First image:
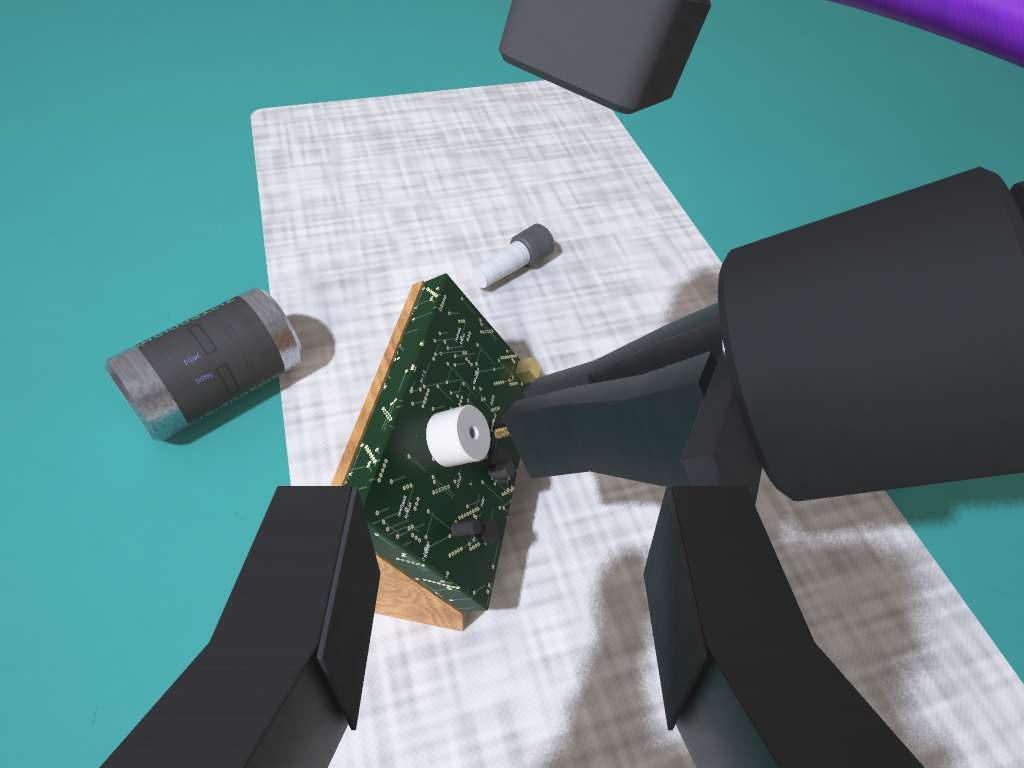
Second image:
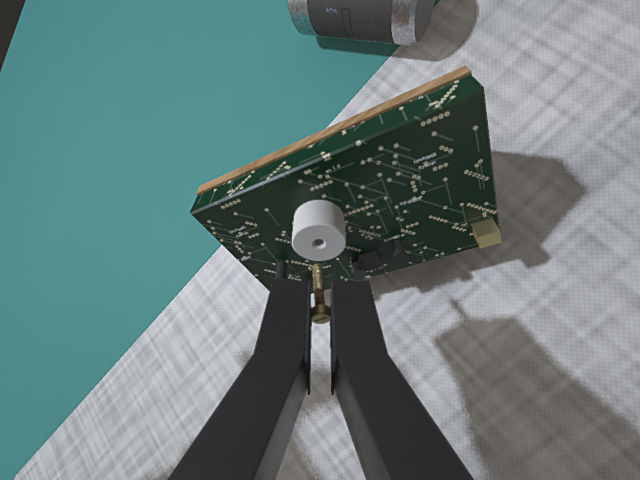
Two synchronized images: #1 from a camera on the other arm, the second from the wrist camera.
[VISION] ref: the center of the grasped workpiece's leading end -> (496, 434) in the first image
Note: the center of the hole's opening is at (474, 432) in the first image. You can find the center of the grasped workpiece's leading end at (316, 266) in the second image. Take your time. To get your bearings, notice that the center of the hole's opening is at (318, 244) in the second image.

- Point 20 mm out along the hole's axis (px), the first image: (528, 419)
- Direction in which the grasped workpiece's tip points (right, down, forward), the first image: [-0.85, 0.26, 0.46]
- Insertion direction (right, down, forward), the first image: [-0.82, 0.23, 0.52]
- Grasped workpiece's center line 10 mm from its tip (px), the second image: (319, 293)
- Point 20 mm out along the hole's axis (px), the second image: (318, 295)
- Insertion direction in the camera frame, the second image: [0.00, -0.70, 0.72]
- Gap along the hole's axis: 8 mm
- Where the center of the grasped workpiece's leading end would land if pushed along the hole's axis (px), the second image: (317, 248)
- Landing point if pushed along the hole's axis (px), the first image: (475, 438)

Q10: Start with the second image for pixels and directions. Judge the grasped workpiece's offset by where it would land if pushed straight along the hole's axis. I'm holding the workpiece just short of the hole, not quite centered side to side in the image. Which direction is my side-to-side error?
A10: Leftward.

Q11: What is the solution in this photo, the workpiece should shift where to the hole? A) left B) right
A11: B

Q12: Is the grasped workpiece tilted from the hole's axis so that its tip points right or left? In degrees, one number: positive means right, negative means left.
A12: -4

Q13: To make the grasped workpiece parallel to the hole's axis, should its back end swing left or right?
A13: Left

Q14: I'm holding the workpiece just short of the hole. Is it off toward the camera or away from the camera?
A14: It's off away from the camera.

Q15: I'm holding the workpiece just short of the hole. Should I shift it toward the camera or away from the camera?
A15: I should shift it toward the camera.

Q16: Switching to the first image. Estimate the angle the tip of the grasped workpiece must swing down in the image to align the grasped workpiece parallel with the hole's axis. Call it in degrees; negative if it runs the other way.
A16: -2
